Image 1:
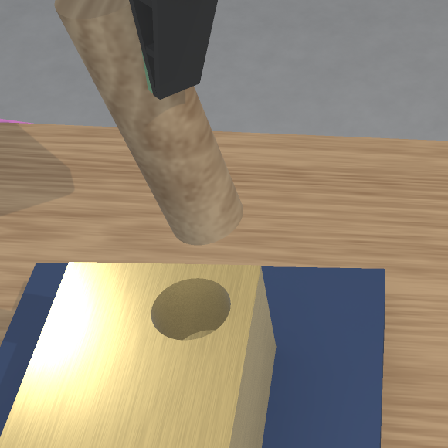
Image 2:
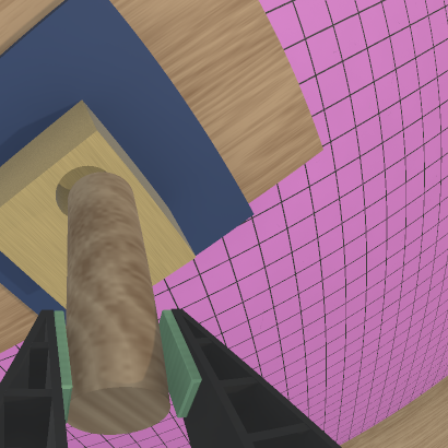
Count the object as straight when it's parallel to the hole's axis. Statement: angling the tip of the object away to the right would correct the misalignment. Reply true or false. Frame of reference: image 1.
false
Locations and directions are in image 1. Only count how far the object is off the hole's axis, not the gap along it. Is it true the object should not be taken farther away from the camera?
Yes
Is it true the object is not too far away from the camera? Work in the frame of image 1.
No
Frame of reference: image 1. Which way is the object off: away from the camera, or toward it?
away
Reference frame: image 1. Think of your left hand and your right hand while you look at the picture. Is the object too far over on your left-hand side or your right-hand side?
It's too far over on the right-hand side.
